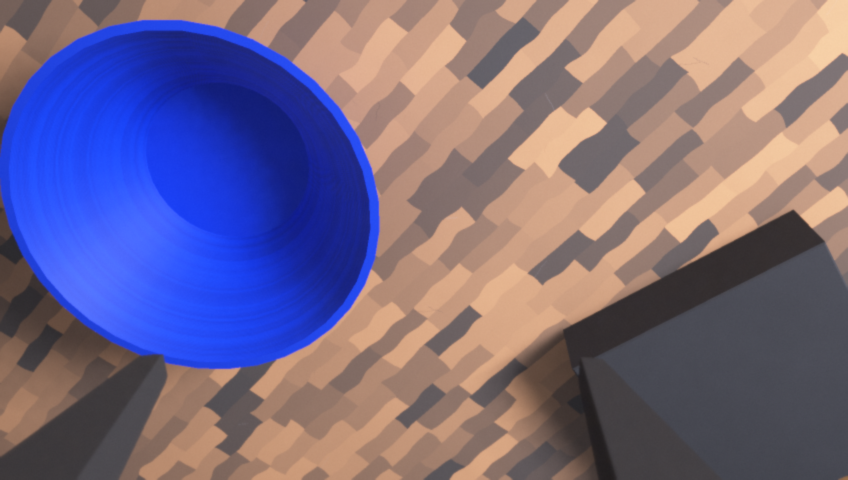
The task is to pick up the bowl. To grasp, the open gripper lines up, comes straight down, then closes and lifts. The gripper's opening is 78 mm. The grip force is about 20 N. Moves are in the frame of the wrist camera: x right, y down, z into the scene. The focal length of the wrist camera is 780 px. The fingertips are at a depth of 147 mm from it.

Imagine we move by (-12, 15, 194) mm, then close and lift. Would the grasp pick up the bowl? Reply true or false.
false
